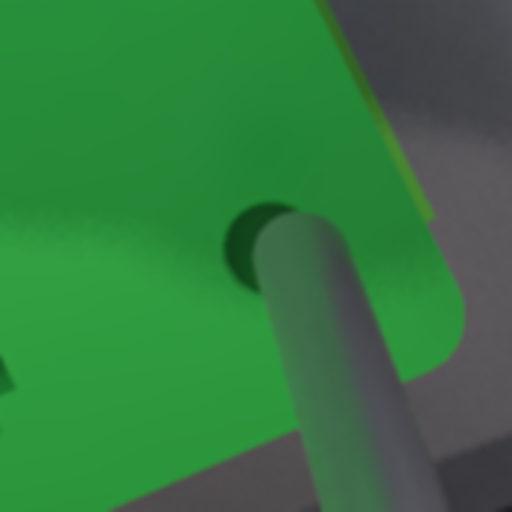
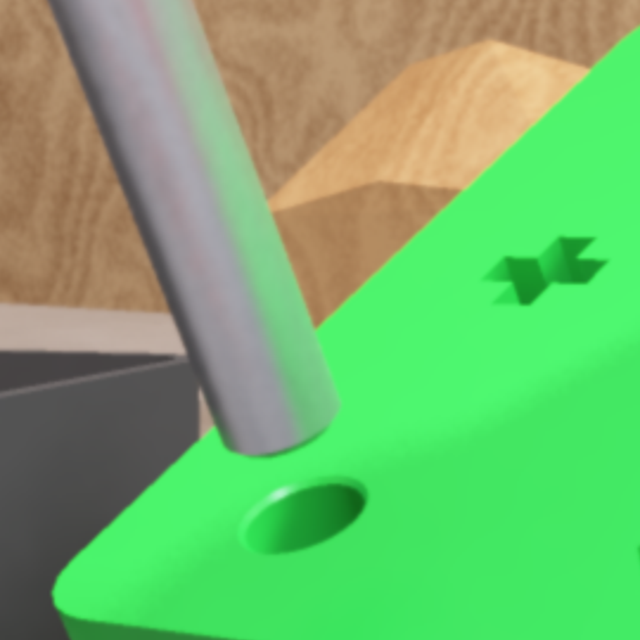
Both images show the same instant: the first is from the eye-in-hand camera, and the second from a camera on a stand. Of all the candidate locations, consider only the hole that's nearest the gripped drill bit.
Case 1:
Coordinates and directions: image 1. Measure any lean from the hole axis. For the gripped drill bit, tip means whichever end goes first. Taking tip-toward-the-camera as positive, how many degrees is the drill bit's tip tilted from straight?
2 degrees
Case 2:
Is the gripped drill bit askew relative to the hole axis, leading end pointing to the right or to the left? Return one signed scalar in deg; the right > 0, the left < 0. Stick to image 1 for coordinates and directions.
1
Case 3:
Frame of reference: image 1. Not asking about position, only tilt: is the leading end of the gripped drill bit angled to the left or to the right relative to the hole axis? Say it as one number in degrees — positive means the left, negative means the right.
-1
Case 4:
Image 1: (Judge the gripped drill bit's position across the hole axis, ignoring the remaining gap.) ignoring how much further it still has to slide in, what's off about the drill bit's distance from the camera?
it's too close
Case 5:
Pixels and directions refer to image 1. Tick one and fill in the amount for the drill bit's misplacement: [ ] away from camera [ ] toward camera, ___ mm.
Toward camera, 5 mm
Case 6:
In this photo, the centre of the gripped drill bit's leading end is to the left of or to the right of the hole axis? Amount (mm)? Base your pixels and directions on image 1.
2 mm right
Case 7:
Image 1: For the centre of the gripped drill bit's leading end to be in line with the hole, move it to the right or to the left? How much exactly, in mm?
2 mm left
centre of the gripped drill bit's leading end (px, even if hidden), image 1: (300, 253)
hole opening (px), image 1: (274, 252)
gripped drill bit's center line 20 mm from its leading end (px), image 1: (350, 404)
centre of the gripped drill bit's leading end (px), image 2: (285, 432)
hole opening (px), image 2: (302, 514)
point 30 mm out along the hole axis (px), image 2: (162, 151)
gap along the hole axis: 9 mm
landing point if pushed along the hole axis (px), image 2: (327, 542)
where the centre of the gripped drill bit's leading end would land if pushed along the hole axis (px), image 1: (280, 199)
